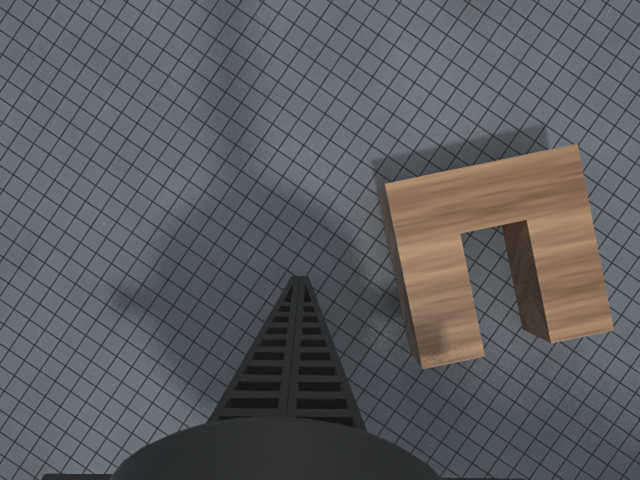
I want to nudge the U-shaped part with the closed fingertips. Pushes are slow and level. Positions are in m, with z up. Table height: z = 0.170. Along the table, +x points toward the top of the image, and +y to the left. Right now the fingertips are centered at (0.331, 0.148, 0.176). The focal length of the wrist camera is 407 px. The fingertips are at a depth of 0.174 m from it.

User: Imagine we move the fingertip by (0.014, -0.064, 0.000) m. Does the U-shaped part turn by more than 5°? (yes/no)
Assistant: no

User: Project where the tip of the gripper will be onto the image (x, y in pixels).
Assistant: (450, 253)

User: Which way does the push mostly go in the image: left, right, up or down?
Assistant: right

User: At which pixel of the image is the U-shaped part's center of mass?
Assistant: (485, 246)

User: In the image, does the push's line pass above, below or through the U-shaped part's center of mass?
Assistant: Through it
